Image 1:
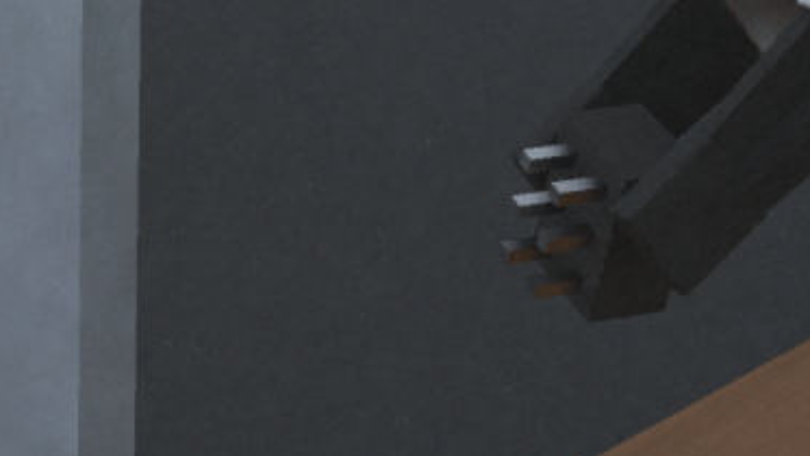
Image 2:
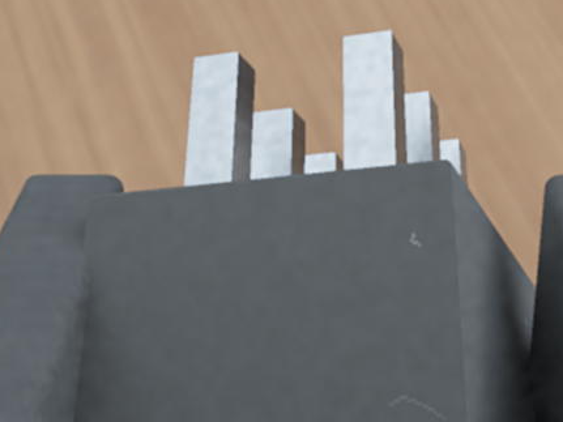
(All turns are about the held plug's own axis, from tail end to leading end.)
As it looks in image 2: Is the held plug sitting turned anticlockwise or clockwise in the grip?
anticlockwise
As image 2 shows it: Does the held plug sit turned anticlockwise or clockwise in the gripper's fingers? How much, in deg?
anticlockwise, 18°
